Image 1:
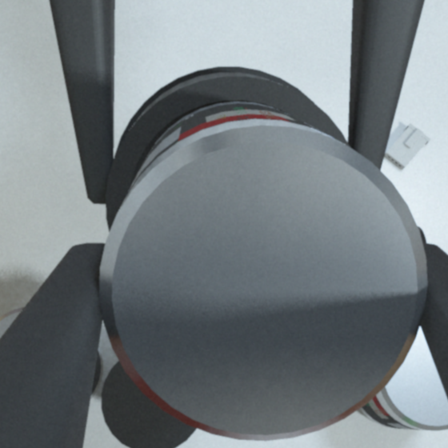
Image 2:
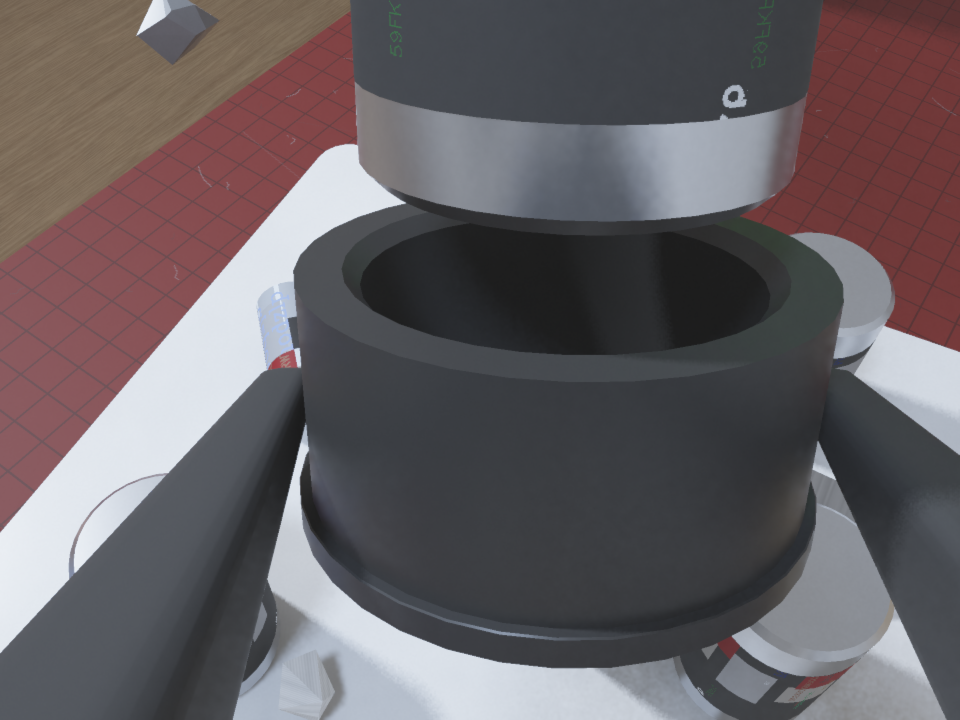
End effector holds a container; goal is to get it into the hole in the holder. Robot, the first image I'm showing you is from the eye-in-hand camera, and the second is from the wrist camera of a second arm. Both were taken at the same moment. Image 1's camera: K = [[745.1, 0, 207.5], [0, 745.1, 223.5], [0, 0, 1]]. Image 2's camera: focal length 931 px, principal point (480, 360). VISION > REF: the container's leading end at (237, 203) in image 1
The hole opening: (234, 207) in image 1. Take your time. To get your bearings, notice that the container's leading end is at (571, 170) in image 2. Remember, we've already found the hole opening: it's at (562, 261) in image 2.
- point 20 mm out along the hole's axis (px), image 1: (239, 226)
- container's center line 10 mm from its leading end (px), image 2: (576, 76)
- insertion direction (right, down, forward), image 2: [0.00, 0.90, 0.43]
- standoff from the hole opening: 0.0116 m
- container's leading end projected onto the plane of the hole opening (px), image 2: (566, 270)
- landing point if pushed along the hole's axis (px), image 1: (234, 193)
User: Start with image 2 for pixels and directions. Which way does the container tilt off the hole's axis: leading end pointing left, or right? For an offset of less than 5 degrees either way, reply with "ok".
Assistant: ok
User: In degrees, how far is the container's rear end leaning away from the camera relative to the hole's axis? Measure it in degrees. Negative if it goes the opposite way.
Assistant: -1
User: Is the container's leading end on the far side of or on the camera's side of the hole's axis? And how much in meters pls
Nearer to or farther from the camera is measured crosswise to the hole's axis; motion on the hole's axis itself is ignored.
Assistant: 0.0033 m to the camera's side
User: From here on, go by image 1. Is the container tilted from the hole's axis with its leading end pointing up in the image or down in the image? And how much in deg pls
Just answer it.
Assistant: 1 degree down
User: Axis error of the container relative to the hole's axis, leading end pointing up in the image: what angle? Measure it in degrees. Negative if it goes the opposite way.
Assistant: -1
